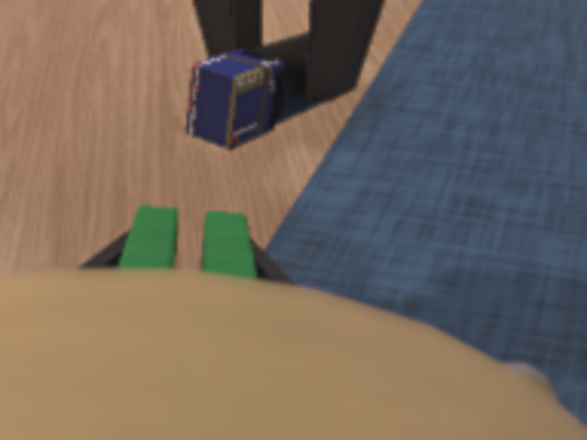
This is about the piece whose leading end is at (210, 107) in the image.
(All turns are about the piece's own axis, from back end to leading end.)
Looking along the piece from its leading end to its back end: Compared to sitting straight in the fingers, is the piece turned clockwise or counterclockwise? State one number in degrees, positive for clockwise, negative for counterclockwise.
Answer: 7
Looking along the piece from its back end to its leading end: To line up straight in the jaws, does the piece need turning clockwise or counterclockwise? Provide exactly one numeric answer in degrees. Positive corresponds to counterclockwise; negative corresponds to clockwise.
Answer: -7
